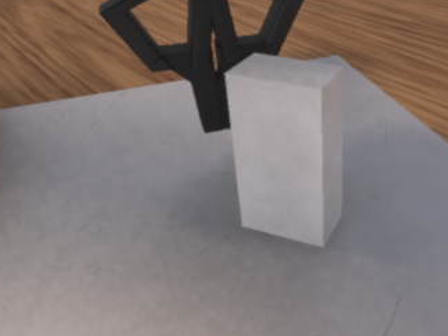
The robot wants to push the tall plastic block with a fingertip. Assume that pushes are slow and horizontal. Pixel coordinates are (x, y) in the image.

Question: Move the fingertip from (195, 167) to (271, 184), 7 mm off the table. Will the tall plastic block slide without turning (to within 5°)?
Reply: No.
